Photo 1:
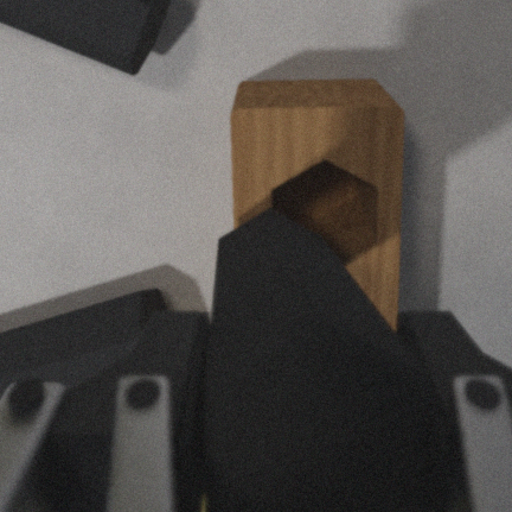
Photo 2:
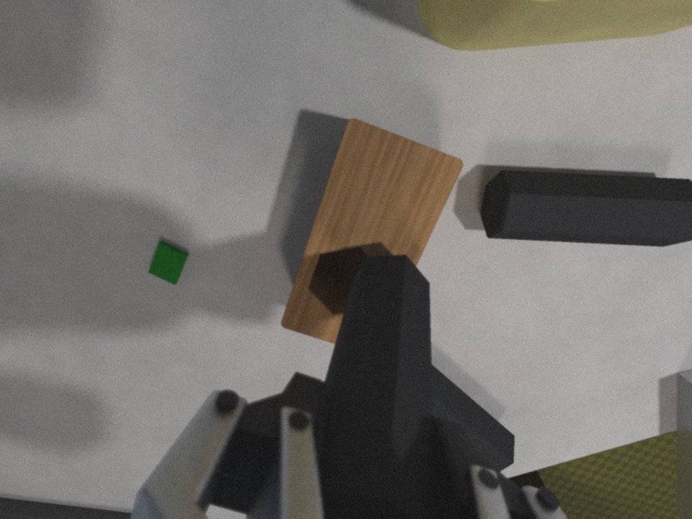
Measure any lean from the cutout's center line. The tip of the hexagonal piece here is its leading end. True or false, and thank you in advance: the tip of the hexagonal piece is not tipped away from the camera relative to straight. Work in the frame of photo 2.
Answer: True
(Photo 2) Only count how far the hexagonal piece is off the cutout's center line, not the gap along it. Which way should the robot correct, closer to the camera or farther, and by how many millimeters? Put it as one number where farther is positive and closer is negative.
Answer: +2.5 mm
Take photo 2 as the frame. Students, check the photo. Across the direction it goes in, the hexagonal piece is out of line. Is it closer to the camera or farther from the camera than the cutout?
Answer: Closer
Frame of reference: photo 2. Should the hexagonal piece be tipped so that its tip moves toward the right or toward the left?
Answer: Its tip should move toward the left.
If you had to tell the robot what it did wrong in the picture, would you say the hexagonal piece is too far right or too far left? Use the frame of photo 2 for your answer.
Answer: I'd say it's too far right.
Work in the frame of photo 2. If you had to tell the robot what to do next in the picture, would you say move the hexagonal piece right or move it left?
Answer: I'd say move it left.
